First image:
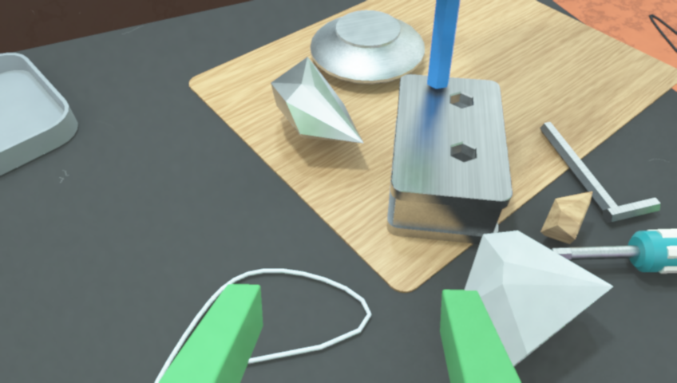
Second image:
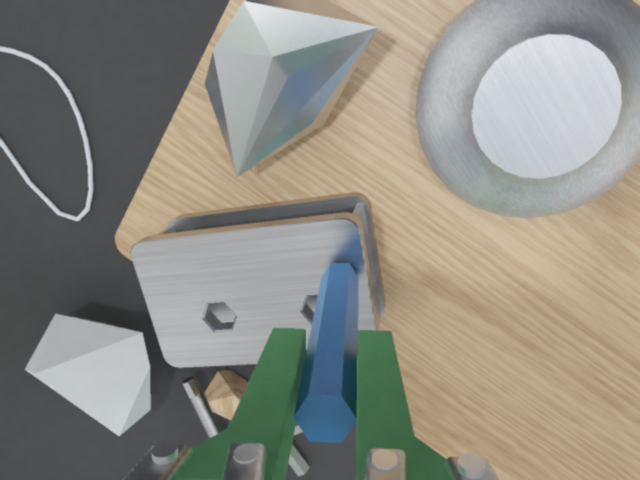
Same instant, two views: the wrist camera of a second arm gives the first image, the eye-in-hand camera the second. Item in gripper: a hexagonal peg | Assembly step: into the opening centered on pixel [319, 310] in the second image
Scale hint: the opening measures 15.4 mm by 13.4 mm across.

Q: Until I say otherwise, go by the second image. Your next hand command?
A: Swing the hexagonal peg's back end 5° left and 5° away from the camera, pivoting on its leading end. Roll it 9° counterclockwise, as seen from its back end. Shift the hexagonal peg 3.0 mm left and 19.2 mm away from the camera. Then slide it straight in.
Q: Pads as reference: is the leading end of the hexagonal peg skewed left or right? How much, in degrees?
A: 0°
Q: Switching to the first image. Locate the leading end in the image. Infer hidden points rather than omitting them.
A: (437, 82)
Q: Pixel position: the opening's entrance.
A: (461, 99)
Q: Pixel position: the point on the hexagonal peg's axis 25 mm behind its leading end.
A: (442, 46)
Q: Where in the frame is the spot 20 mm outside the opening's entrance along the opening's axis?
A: (467, 73)
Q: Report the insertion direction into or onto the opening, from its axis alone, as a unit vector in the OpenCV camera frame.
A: [0.00, 0.64, 0.77]
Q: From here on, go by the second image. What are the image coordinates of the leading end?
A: (339, 278)
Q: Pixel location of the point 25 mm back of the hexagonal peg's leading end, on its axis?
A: (337, 304)
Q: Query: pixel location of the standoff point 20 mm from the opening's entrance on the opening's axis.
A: (309, 334)
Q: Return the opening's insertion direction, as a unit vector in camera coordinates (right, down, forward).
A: [0.19, -0.35, 0.92]
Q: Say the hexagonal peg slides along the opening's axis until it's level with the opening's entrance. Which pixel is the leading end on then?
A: (340, 275)
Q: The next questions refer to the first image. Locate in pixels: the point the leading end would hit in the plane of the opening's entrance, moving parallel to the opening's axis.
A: (437, 86)
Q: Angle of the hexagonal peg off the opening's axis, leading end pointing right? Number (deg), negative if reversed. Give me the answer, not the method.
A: 3
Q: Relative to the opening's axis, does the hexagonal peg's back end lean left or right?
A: left
